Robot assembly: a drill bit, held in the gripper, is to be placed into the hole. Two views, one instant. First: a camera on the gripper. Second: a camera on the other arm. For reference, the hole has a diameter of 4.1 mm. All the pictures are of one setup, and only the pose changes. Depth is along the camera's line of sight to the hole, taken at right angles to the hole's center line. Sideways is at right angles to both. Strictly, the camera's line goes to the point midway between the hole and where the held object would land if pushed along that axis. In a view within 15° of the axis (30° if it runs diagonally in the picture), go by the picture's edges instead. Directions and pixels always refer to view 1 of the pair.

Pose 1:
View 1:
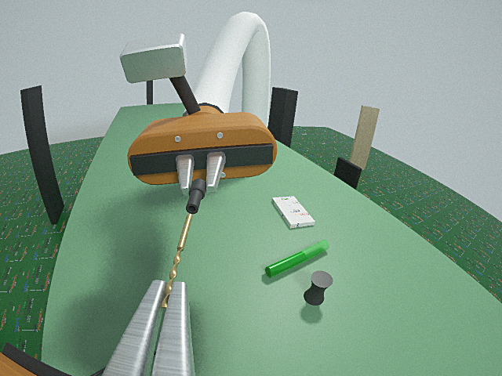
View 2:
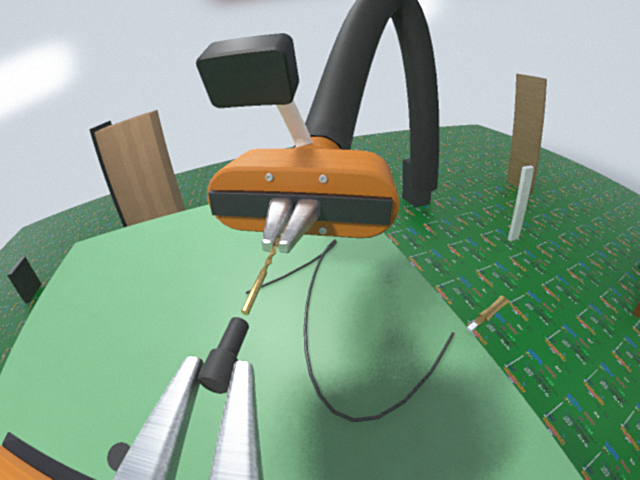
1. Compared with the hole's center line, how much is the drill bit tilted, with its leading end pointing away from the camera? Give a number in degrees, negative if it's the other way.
0
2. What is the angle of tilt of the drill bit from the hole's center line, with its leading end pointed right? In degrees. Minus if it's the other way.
0
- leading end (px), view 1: [189, 215]
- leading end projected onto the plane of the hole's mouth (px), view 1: [191, 209]
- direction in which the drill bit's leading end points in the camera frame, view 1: [-0.02, -0.51, 0.86]
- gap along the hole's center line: 0.61 cm

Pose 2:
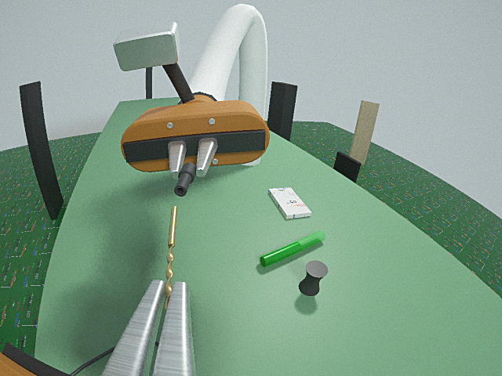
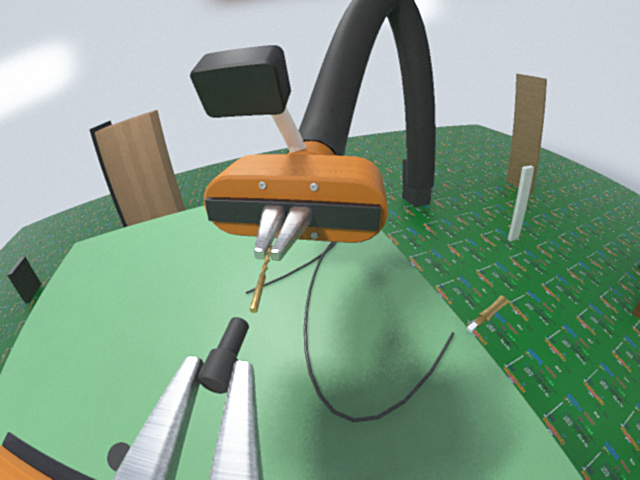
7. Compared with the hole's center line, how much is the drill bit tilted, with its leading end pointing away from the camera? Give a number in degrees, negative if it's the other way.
-1
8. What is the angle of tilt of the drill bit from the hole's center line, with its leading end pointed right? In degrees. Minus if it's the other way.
-10
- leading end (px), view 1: [174, 208]
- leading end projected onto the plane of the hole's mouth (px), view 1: [179, 196]
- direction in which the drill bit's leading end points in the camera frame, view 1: [-0.17, -0.61, 0.78]
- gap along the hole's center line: 1.12 cm

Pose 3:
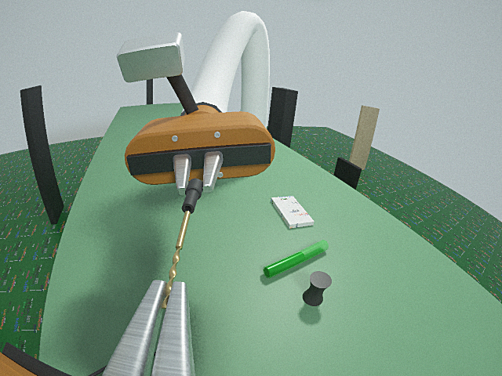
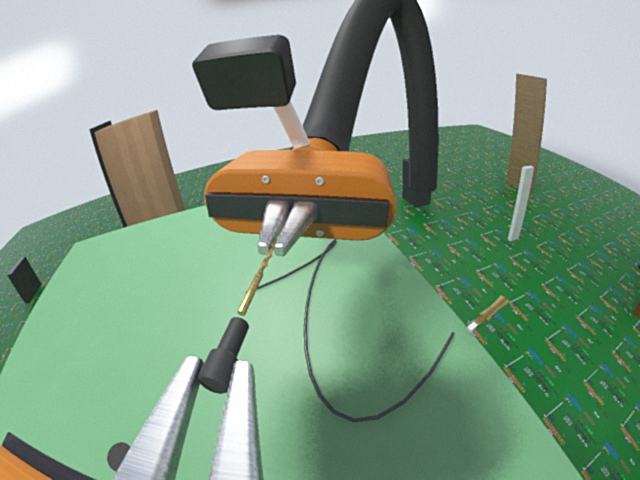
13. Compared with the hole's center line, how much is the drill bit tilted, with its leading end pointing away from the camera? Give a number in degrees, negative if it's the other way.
-2
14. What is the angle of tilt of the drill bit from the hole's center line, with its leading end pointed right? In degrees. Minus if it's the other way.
-2
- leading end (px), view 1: [187, 213]
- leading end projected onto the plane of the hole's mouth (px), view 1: [189, 207]
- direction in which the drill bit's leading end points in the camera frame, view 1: [-0.04, -0.55, 0.84]
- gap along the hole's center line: 0.47 cm

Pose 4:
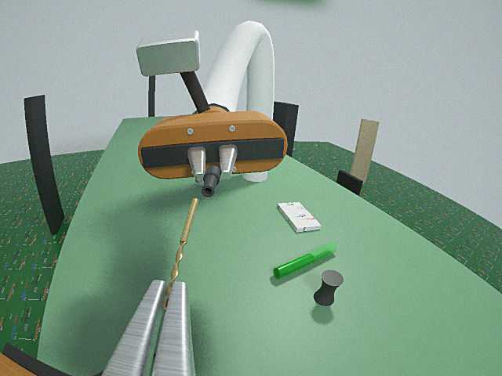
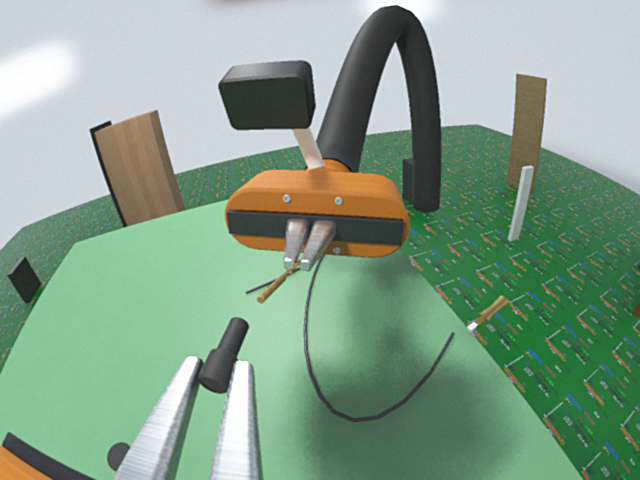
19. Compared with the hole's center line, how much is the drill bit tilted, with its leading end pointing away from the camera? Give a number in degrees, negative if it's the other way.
-19
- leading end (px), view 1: [195, 199]
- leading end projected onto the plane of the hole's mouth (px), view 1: [199, 188]
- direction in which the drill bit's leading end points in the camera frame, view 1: [0.08, -0.71, 0.70]
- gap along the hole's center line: 1.22 cm

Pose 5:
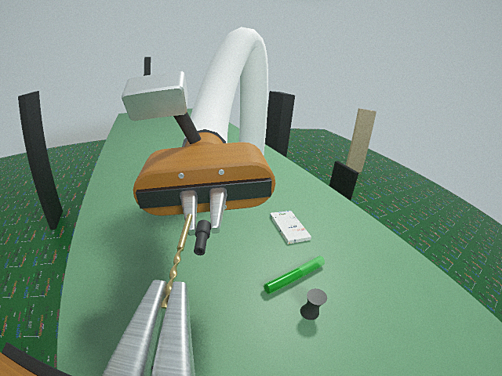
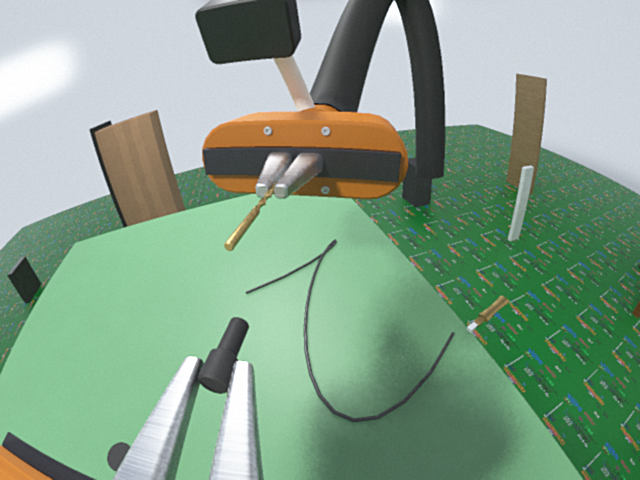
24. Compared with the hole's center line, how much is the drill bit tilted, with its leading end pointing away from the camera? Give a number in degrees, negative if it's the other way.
-1
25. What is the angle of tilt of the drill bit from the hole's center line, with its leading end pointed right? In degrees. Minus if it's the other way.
+1
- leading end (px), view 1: [189, 215]
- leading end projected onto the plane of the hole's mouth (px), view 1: [190, 212]
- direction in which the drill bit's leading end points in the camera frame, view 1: [-0.02, -0.51, 0.86]
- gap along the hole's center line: 0.26 cm
